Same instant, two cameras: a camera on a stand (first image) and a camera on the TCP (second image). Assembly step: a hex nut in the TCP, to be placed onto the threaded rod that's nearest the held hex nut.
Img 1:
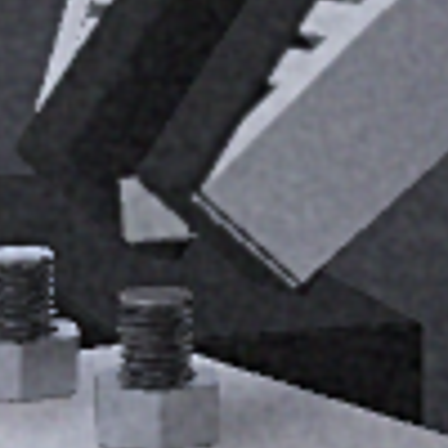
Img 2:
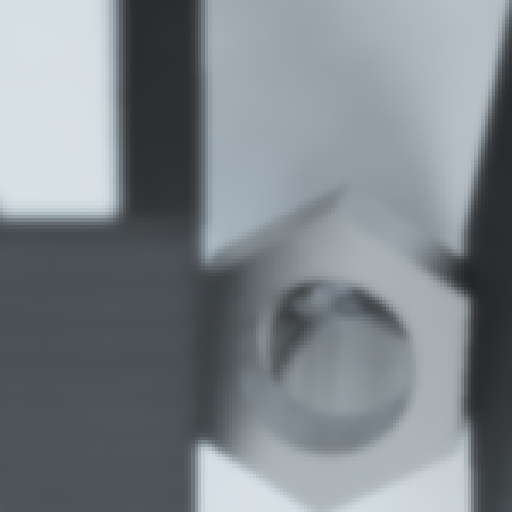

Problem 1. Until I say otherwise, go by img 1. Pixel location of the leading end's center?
(185,235)
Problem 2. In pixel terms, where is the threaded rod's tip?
(155,293)
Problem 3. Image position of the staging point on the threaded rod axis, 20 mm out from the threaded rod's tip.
(154,41)
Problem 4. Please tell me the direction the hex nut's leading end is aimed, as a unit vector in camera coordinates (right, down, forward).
[0.10, 0.99, 0.03]
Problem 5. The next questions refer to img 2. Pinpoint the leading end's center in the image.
(342,331)
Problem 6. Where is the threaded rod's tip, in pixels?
(354,392)
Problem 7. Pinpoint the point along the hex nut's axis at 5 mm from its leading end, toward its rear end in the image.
(327,368)
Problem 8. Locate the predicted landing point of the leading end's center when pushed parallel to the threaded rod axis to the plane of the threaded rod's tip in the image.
(337,304)
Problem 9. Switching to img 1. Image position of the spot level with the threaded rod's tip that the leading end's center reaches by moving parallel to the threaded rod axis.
(185,286)
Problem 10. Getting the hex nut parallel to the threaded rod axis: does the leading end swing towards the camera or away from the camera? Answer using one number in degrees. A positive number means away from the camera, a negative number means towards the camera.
+7
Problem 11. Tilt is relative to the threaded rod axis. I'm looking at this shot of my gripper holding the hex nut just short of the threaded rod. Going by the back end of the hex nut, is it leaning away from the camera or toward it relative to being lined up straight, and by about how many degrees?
Away from the camera, 7°
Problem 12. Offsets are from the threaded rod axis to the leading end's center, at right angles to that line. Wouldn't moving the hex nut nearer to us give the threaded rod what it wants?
Yes
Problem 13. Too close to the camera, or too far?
Too far.
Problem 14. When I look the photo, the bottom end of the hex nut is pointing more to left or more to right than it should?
right
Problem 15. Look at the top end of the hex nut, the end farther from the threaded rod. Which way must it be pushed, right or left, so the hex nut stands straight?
Right
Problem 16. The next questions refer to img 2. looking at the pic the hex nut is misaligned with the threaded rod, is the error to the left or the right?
to the left
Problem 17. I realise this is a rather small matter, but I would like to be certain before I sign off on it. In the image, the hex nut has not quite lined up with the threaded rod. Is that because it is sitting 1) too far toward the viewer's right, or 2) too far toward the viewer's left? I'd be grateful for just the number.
2
